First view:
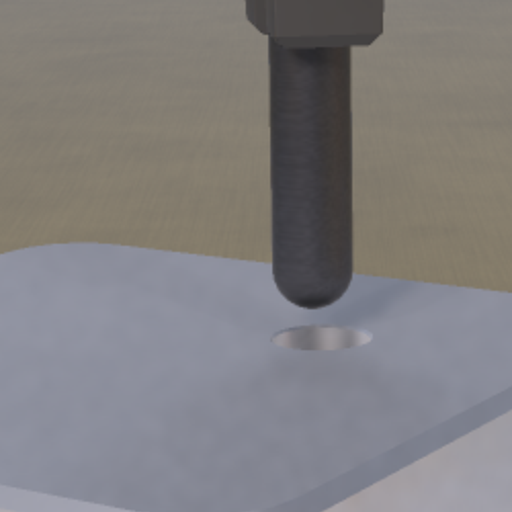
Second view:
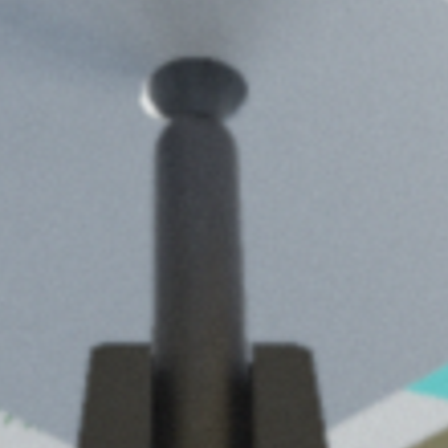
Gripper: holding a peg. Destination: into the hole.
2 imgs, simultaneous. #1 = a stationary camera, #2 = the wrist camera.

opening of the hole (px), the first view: [321, 337]
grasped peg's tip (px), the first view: [313, 307]
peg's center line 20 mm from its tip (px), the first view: [310, 91]
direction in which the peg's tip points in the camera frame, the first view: [0.01, 0.99, 0.16]
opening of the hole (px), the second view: [195, 93]
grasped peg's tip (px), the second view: [195, 123]
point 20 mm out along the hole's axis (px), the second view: [198, 282]
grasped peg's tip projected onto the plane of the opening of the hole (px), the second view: [195, 99]
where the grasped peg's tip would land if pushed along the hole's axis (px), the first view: [313, 337]

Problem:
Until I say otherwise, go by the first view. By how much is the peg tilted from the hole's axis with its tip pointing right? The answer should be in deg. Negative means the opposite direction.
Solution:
0
